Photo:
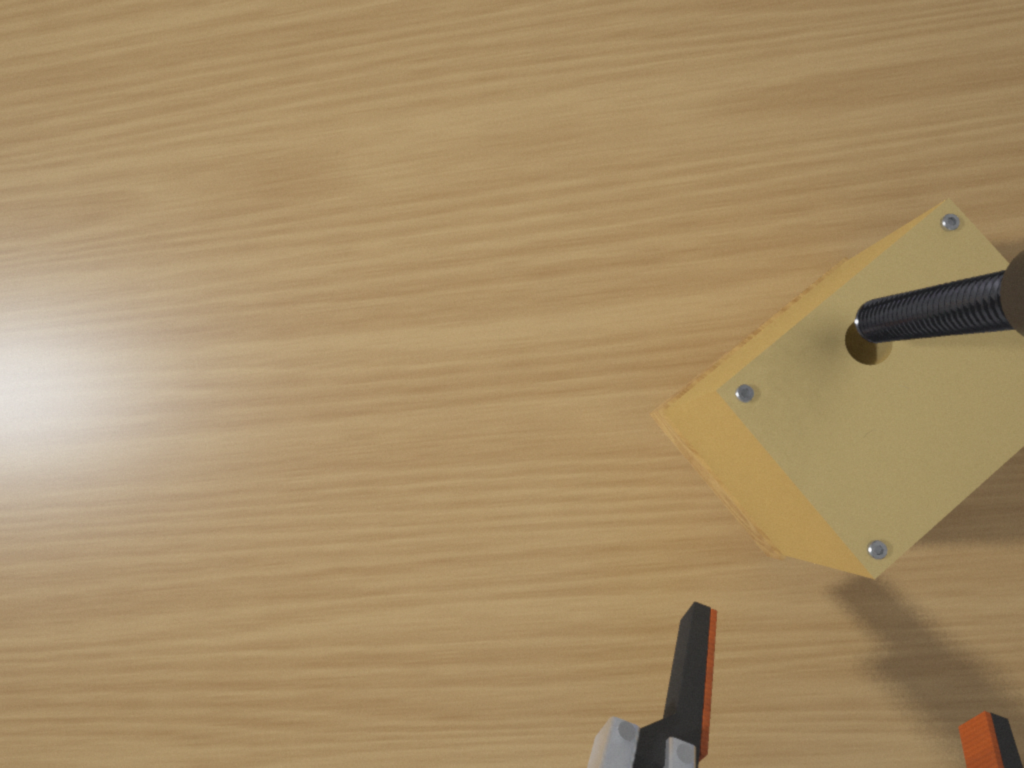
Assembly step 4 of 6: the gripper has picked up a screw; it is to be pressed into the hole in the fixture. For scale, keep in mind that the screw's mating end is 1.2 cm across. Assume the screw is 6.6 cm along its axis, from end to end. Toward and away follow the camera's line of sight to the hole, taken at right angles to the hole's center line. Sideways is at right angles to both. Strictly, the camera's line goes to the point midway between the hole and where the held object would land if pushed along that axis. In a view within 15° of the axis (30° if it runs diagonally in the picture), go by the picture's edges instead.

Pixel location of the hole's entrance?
[868, 341]
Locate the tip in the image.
[876, 320]
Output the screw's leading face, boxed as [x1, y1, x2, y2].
[854, 299, 897, 342]
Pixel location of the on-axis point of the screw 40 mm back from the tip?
[982, 304]
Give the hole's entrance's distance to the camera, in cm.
21.6 cm
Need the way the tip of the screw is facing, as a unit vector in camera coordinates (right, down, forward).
[-0.02, -0.01, 1.00]
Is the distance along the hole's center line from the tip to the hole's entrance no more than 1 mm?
no
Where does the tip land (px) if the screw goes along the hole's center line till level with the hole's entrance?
[854, 329]
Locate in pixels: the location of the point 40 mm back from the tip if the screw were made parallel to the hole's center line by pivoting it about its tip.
[982, 276]
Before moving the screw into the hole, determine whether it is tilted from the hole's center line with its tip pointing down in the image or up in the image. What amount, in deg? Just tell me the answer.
up, 7°
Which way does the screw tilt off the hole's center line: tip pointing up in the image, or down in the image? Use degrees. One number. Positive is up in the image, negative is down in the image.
7
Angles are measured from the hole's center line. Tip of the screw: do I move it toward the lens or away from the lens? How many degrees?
Toward the lens, 3°
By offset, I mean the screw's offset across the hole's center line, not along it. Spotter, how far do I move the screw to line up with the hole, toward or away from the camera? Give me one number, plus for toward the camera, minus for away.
-2.4 mm
